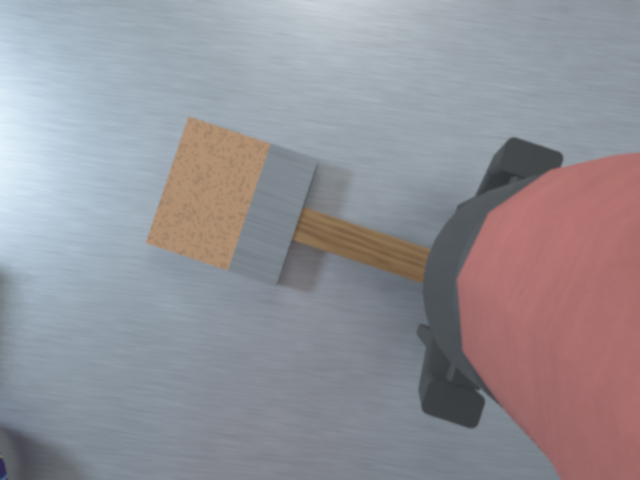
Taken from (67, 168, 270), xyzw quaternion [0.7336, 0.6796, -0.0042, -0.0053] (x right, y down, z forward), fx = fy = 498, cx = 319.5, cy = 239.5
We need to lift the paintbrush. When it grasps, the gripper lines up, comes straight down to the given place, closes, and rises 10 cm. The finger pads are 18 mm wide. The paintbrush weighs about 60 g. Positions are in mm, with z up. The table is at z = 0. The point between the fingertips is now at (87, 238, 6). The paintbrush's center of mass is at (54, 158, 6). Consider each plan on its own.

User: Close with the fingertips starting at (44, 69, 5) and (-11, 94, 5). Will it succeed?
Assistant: No.

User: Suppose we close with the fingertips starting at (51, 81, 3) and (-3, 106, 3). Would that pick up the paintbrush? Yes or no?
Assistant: No

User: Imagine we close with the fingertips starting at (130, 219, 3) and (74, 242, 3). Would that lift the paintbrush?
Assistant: Yes
